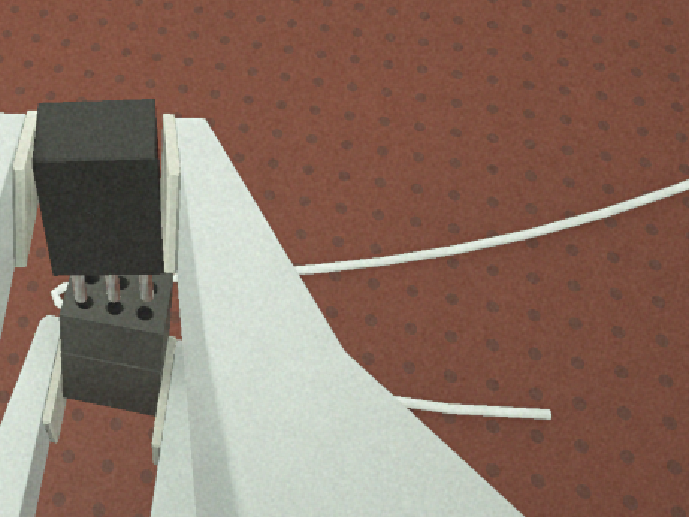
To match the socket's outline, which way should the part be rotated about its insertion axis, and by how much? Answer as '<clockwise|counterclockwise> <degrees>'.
clockwise 9.6
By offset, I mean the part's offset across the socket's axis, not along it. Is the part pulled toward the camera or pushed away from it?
pulled
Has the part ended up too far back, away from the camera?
No
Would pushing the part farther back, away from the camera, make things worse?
No
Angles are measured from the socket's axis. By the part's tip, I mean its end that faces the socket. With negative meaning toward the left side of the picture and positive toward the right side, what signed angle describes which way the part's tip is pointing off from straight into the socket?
+4.9°
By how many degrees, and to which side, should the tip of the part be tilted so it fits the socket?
4.9° to the left
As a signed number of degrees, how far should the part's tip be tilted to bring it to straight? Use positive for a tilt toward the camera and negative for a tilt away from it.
+1.8°
